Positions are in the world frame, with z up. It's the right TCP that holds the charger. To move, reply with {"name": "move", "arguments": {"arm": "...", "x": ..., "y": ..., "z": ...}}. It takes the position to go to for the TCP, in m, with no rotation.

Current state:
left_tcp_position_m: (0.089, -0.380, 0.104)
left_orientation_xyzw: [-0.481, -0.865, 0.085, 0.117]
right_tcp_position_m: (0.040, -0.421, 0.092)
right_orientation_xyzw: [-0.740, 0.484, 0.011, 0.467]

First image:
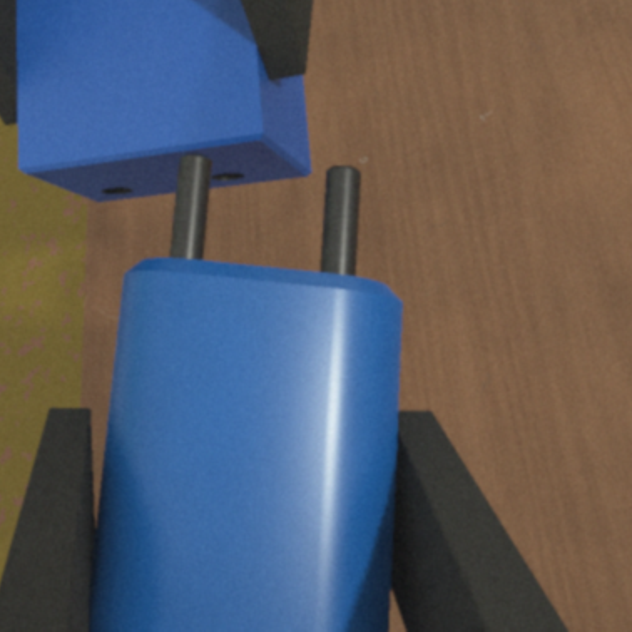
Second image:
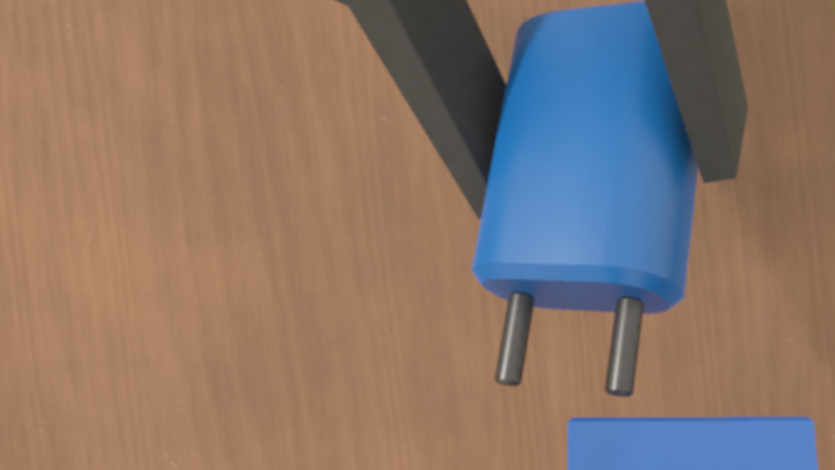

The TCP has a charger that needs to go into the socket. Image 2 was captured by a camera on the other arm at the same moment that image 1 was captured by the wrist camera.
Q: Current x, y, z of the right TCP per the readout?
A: (0.040, -0.421, 0.092)
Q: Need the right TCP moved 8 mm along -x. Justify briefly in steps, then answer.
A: Now at (0.040, -0.421, 0.092)
Move by (-0.008, 0.000, 0.000)
x: 0.040 - 0.008 = 0.032
y: -0.421 + 0.000 = -0.421
z: 0.092 + 0.000 = 0.092
=> {"name": "move", "arguments": {"arm": "right", "x": 0.032, "y": -0.421, "z": 0.092}}
